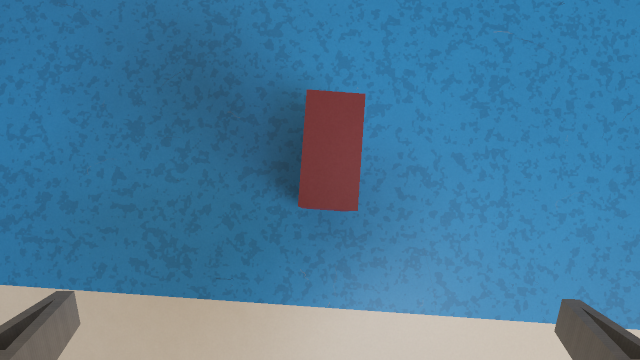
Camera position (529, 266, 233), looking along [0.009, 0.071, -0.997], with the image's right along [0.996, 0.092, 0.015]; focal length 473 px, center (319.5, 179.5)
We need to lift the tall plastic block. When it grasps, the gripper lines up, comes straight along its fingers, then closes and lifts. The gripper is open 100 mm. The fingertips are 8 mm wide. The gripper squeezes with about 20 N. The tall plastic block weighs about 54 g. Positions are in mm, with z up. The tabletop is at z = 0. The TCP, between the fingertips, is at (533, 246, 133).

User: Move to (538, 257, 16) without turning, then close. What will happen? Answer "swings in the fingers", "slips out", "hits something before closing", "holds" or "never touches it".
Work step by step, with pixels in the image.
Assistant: Open fingertips: (220, 232) and (439, 236)
Their height above the table: 16 mm
Way in: clear.
Between the pads: nothing. They close 8 mm to the side of it.
Answer: never touches it

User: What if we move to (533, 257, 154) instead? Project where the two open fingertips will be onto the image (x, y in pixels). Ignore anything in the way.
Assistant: (25, 263) and (624, 273)

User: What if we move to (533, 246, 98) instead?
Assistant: (140, 282) and (493, 288)
